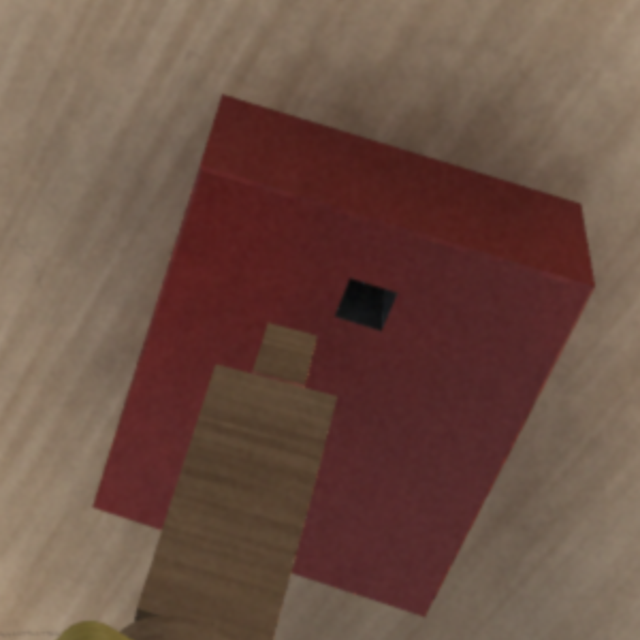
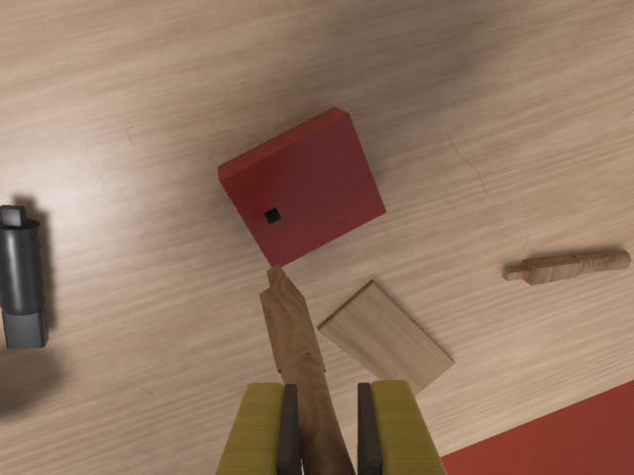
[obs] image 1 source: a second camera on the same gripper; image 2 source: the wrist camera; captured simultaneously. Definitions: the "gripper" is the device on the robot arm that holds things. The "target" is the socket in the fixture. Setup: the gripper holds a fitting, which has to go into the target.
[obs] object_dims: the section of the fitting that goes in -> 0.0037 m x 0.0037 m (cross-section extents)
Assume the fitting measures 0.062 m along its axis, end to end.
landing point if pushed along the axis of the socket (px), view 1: [307, 229]
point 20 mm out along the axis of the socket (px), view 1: [354, 446]
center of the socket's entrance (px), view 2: [272, 216]
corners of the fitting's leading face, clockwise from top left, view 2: [266, 270], [277, 263], [285, 272], [273, 279]
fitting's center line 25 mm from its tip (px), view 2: [292, 335]
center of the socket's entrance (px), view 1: [365, 304]
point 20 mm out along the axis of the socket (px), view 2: [283, 244]
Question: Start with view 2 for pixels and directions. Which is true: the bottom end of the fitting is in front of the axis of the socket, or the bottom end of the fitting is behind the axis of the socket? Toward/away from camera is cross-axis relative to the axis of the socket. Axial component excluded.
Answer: behind
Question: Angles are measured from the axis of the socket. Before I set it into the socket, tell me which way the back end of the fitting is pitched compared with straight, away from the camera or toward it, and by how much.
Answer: Away from the camera by 5°
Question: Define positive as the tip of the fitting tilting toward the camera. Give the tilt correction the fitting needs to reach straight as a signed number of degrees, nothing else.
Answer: -5
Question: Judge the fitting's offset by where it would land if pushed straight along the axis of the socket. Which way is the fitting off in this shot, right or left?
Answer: It's off to the left.
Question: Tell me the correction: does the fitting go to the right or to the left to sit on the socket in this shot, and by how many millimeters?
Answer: To the right, 4.3 millimeters
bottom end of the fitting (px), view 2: [275, 271]
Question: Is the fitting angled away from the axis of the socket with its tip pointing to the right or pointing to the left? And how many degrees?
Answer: 1° right
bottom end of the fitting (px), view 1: [288, 348]
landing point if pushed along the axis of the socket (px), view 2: [266, 242]
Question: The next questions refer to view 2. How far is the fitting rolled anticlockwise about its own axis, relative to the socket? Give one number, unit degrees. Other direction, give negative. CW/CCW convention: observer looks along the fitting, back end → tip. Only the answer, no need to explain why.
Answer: 6
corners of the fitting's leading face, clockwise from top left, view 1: [268, 322], [317, 334], [307, 375], [259, 362]
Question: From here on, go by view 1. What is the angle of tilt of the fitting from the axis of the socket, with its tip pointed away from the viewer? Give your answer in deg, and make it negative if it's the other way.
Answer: 3
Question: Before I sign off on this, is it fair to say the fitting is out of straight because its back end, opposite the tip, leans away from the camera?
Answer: No
